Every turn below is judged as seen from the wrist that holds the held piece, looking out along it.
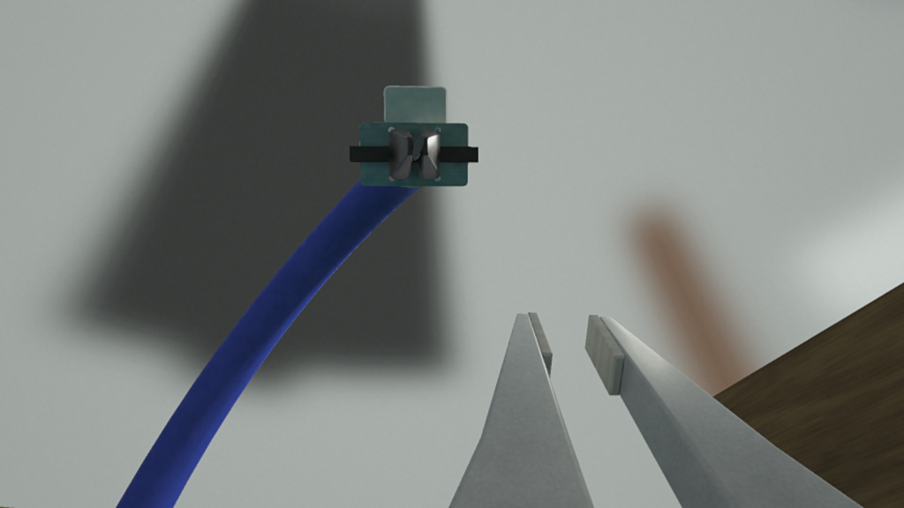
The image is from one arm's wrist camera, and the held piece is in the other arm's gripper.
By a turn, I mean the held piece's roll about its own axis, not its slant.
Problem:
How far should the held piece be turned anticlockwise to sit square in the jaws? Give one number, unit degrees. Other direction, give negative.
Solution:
-16
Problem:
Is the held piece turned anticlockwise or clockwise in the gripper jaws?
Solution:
Anticlockwise
